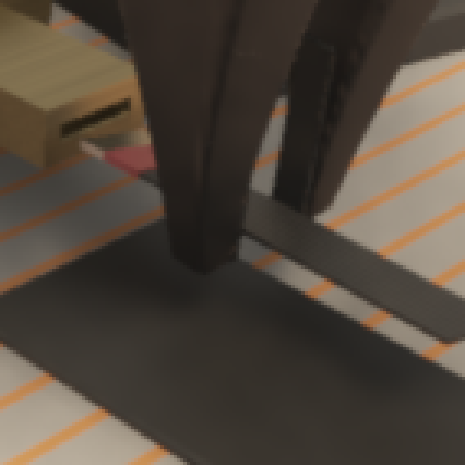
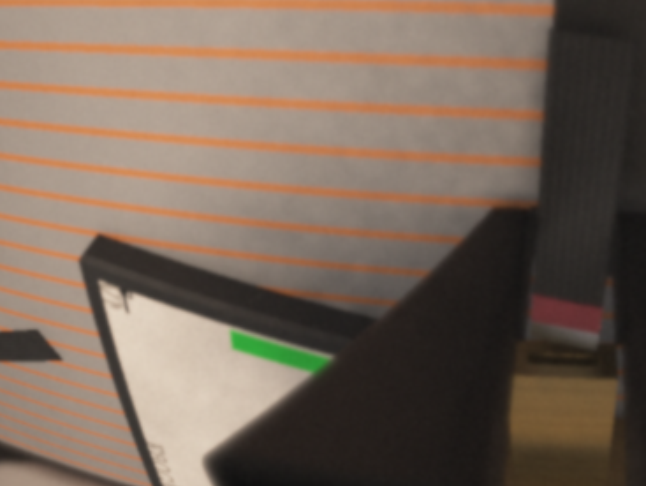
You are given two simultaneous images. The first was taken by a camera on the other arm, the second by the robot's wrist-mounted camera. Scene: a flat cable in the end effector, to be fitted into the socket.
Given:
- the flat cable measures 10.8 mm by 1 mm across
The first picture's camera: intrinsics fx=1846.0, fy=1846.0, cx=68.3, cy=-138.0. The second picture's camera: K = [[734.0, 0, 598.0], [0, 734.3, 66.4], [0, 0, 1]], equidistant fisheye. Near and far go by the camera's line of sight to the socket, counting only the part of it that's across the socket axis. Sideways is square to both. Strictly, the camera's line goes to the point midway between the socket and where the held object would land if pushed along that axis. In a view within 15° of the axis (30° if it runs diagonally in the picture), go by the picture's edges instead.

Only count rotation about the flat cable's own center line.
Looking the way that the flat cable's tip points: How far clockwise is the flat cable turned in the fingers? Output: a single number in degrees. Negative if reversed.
10.5

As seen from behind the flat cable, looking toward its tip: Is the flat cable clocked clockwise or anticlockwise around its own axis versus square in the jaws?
clockwise

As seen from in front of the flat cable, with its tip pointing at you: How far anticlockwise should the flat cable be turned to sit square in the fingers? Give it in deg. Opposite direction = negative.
-10.5

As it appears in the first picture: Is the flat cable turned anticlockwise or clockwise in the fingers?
clockwise
